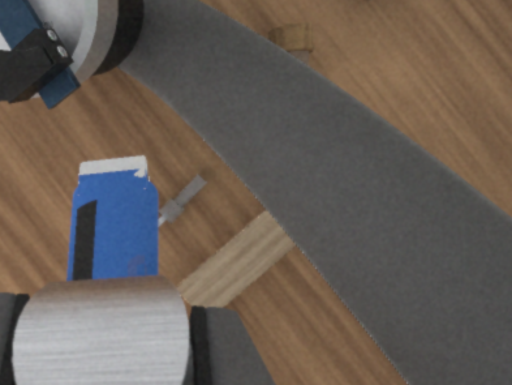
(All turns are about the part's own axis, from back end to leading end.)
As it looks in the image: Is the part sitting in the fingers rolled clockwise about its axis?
No

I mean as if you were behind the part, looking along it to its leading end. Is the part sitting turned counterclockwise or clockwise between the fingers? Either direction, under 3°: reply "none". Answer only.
Counterclockwise
